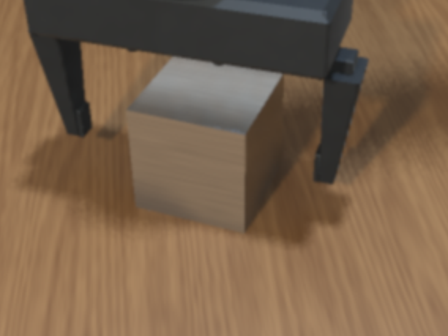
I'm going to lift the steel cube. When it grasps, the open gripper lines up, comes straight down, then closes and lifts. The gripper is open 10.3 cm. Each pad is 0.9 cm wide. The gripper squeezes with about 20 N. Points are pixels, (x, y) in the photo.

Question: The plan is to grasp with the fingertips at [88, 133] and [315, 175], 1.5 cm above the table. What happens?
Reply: It's held firmly, and lifts cleanly.
